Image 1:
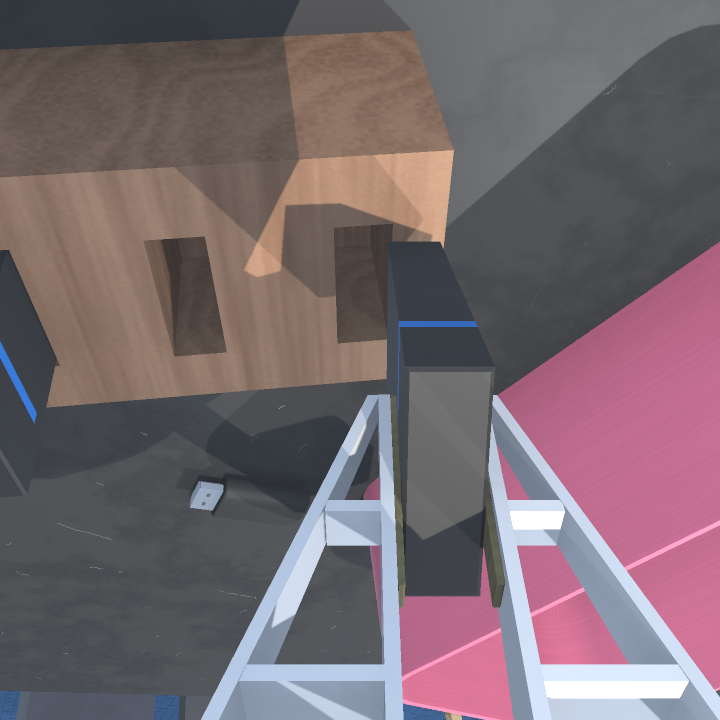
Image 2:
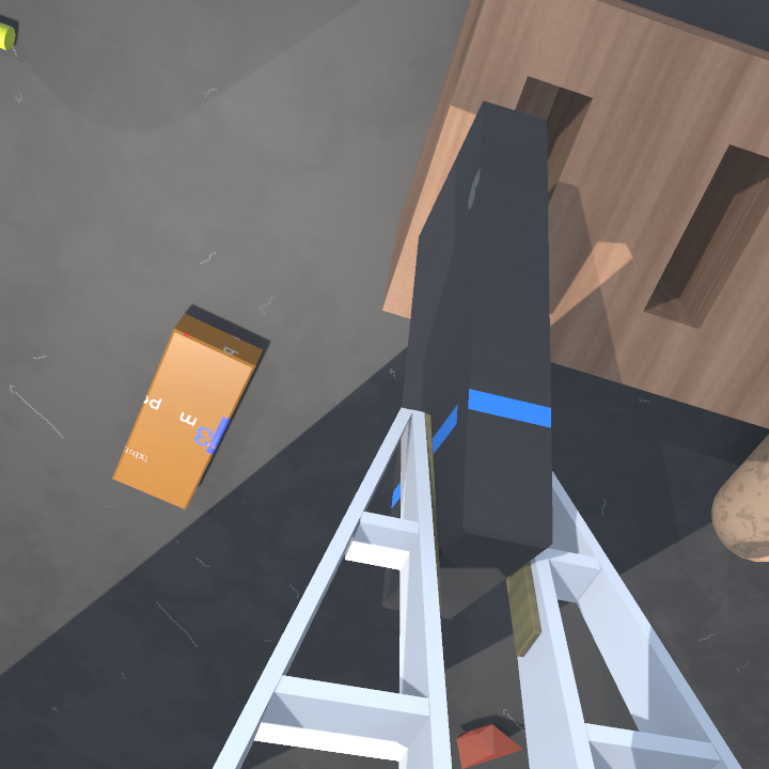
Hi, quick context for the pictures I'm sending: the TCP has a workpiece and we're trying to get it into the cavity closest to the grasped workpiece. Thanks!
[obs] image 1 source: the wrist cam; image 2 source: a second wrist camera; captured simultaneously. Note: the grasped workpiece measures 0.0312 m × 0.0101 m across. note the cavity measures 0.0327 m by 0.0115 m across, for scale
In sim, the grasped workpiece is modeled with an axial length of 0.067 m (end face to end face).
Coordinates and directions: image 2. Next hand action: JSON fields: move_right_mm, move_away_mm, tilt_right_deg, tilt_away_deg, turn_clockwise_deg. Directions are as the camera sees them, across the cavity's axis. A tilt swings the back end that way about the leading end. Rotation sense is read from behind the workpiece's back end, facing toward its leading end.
{"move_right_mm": 7.7, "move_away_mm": 4.4, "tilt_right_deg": 8, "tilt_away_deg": -27, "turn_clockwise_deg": -1}
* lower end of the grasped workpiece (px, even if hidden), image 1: (412, 317)
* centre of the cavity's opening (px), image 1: (363, 288)
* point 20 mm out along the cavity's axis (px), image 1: (374, 358)
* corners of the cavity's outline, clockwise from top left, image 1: (333, 227), (392, 223), (388, 339), (337, 343)
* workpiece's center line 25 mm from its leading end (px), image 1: (420, 362)
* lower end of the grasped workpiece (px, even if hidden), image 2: (477, 181)
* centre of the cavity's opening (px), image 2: (523, 180)
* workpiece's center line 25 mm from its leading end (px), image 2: (470, 302)
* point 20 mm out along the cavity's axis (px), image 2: (533, 217)
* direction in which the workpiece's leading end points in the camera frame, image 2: [0.09, -0.84, 0.53]
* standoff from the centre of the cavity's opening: 9.9 mm
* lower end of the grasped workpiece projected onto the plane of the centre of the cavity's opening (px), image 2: (475, 165)
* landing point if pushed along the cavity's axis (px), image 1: (404, 284)
